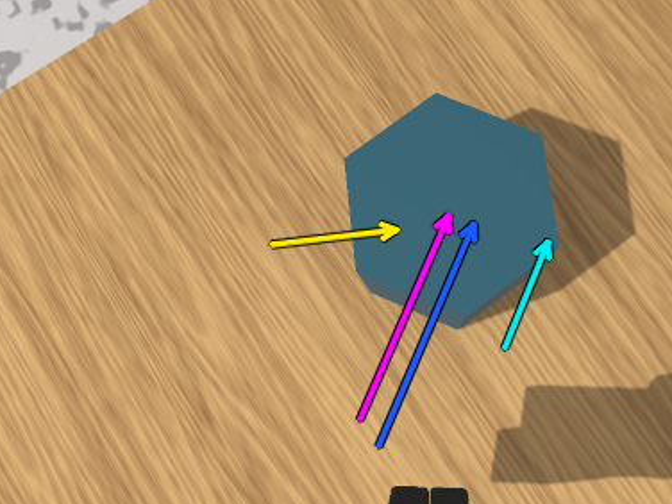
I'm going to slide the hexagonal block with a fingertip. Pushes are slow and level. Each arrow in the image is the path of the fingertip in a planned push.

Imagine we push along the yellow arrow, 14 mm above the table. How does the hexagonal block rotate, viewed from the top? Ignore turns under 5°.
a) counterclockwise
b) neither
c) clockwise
b
